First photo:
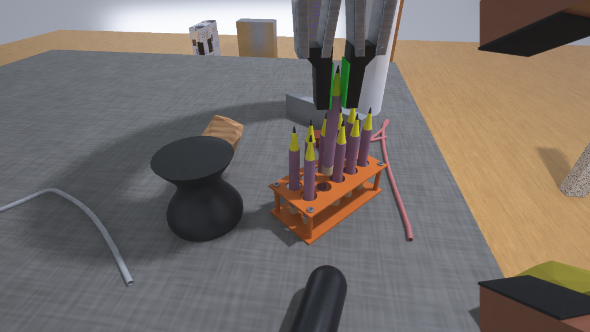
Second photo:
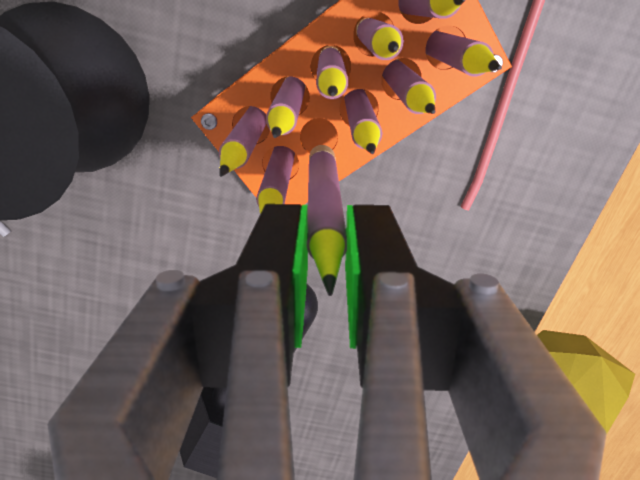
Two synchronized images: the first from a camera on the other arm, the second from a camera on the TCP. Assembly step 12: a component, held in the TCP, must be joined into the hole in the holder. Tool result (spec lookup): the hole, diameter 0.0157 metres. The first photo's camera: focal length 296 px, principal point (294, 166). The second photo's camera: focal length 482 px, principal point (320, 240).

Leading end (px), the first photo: (326, 173)
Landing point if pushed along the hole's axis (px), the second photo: (322, 144)
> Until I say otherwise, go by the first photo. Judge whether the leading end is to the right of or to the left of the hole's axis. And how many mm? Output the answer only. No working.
Right, 2.1 mm
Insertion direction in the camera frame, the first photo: [0.00, 0.82, 0.58]
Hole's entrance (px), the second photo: (318, 137)
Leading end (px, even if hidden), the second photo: (322, 157)
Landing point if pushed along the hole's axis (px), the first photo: (325, 188)
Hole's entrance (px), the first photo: (323, 186)
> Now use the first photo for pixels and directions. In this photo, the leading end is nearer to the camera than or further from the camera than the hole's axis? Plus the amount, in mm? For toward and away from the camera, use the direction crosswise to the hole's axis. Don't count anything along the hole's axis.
Nearer, 2.7 mm
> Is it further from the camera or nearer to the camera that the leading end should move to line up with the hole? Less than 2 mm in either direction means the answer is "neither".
Further
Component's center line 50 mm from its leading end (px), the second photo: (324, 206)
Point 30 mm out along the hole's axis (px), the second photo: (317, 158)
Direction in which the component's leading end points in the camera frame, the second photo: [-0.01, -0.44, 0.90]
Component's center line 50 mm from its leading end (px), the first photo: (332, 123)
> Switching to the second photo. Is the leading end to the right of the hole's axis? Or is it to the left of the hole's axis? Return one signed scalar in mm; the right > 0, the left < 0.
+1.4
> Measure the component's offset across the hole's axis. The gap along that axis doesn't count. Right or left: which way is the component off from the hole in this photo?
It's off to the right.
